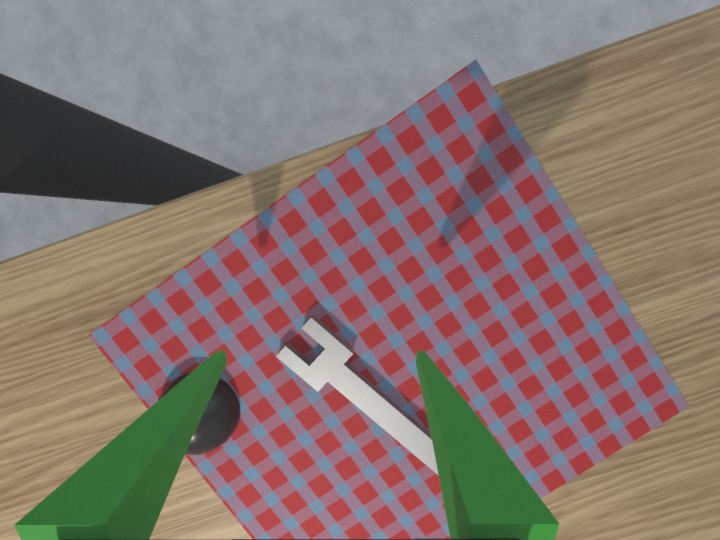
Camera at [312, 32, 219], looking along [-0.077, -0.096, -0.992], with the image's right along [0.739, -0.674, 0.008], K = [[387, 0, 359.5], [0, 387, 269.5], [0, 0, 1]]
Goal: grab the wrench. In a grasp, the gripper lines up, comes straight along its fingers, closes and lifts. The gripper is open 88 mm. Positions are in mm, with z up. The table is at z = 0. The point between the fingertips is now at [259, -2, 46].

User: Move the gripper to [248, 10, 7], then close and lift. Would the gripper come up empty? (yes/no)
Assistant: yes
